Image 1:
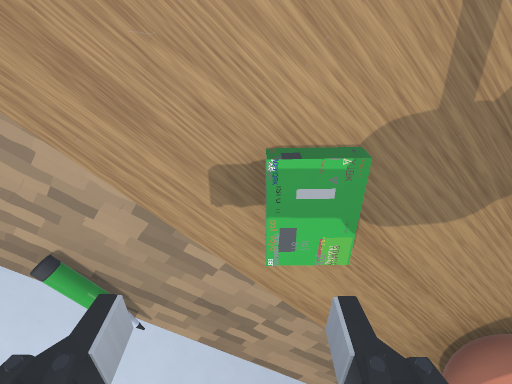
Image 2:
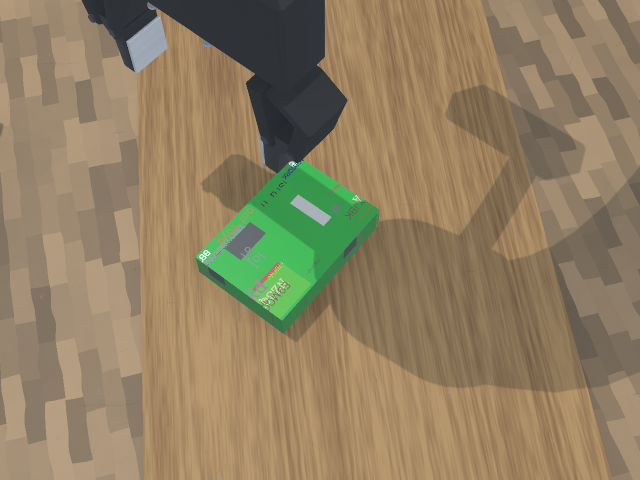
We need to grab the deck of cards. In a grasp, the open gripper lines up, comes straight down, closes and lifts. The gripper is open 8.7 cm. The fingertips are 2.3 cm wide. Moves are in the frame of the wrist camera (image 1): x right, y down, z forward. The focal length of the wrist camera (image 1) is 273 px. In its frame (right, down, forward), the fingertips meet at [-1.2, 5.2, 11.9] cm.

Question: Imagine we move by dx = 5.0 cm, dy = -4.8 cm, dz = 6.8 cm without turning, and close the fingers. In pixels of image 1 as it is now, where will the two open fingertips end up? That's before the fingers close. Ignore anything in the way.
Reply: [247, 198] and [374, 199]

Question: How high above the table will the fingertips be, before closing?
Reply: 0.8 cm

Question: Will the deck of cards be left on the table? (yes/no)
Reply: no

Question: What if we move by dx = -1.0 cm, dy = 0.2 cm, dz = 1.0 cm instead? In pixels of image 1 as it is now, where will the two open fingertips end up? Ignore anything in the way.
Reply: [117, 307] and [302, 308]

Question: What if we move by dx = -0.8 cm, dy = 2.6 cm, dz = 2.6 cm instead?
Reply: [135, 340] and [300, 341]

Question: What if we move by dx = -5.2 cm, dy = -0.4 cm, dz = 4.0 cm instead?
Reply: [71, 274] and [221, 276]

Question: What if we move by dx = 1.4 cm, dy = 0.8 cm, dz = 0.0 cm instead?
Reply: [159, 329] and [359, 330]

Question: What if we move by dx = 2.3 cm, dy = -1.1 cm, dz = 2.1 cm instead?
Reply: [192, 272] and [362, 274]

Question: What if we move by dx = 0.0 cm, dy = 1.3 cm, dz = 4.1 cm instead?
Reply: [161, 303] and [310, 304]

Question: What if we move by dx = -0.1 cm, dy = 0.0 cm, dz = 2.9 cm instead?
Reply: [152, 287] and [312, 289]
